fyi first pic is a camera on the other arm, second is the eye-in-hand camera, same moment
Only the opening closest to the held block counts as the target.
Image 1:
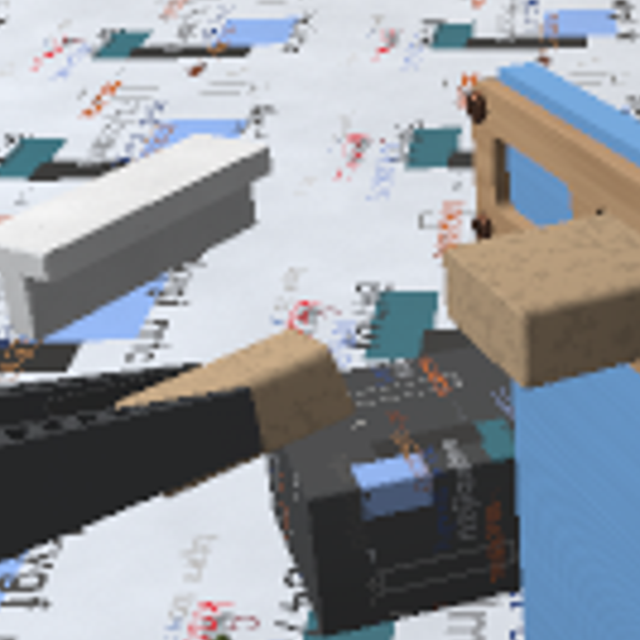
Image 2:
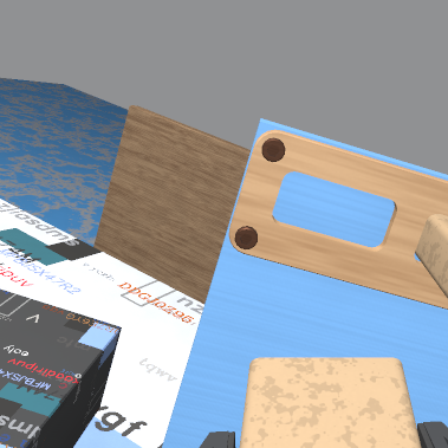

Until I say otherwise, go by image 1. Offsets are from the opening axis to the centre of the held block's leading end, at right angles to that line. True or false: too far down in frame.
True

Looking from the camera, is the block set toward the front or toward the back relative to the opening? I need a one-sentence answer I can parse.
It is set toward the back.

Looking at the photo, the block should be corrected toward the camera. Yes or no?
Yes

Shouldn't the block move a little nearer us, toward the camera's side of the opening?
Yes

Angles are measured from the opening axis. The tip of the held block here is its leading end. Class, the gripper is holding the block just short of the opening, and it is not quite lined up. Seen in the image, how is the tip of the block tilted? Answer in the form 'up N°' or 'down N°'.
up 10°

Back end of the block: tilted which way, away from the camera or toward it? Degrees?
Away from the camera, 5°

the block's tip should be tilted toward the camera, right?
no

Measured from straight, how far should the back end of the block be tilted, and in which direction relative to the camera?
5°, toward the camera
